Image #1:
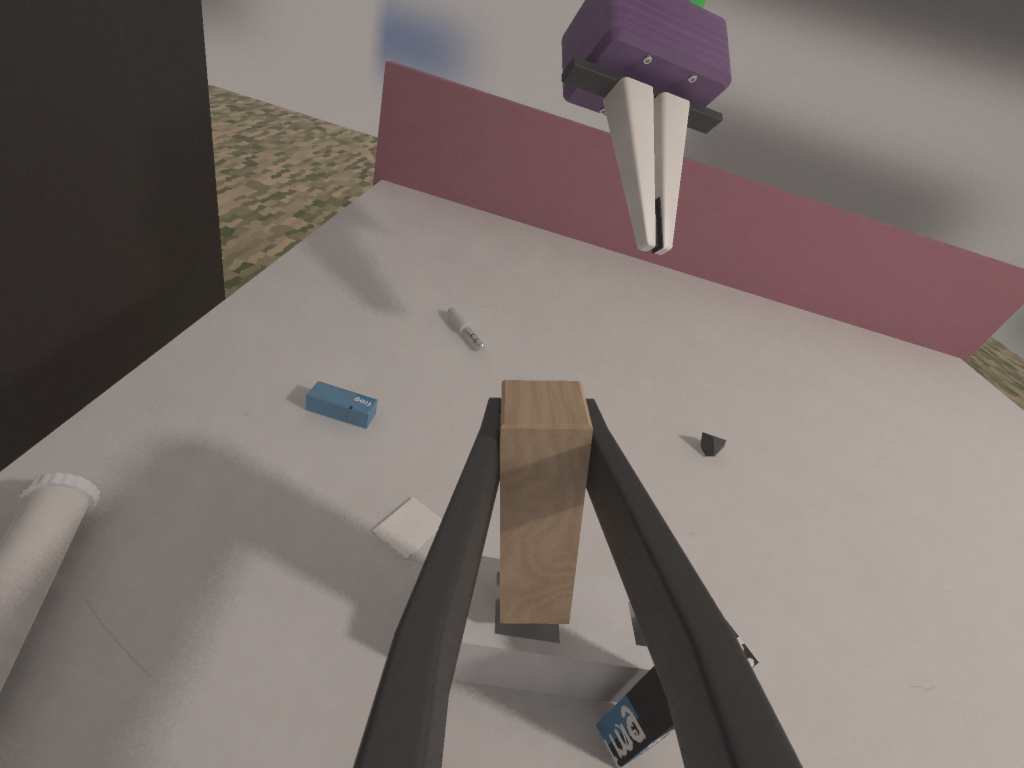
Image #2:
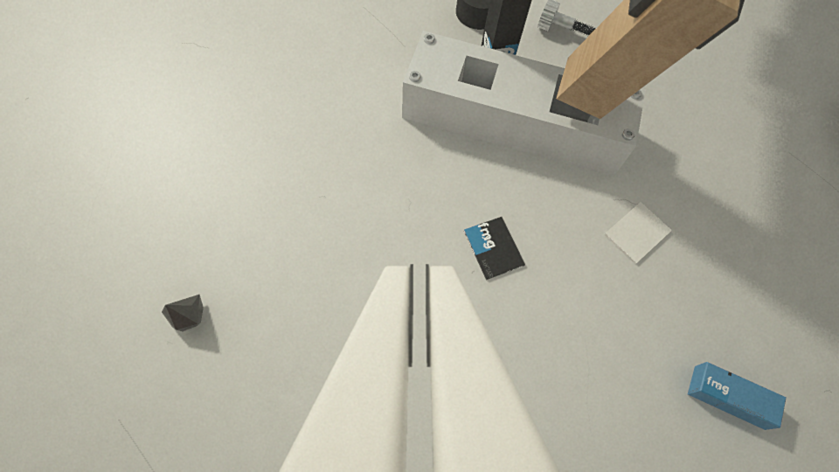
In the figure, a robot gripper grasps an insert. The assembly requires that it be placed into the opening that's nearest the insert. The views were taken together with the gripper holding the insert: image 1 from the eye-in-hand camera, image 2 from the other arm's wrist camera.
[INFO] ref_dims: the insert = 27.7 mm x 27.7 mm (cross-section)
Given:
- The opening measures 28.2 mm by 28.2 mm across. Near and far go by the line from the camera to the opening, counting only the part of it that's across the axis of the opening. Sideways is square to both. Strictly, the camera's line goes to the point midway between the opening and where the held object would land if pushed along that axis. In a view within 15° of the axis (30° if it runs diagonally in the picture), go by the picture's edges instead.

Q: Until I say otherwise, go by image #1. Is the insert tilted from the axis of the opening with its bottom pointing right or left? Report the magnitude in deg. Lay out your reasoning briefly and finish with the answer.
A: Bottom at (533, 594)
50 mm back along its center line: (538, 509)
If it were straight, that would be at (573, 523)
The difference has a component of 37.6 px left
At about 2.77 px/mm, that's 37.6 / 2.77 = 13.6 mm
Its top leans asin(13.6 / 50) = 16° that way, so its bottom points right
Final answer: 16 deg right
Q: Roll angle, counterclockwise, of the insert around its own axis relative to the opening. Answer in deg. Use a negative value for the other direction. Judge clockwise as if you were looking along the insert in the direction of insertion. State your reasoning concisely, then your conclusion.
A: Across its bottom, its midline runs from (503, 594) to (562, 595)
Matched to the opening, that would run from (503, 594) to (562, 595)
So it's rolled about 0°
Final answer: 0
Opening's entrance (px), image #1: (527, 605)
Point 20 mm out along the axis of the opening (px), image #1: (540, 581)
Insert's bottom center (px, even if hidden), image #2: (582, 89)
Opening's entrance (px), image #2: (577, 99)
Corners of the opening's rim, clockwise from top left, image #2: (558, 74), (606, 86), (598, 125), (549, 112)
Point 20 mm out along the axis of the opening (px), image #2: (589, 76)
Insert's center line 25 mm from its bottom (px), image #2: (608, 66)
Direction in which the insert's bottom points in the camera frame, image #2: [-0.26, 0.22, 0.94]
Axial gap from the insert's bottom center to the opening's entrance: 9.1 mm
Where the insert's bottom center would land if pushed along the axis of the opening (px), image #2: (577, 99)
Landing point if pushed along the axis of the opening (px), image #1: (527, 605)
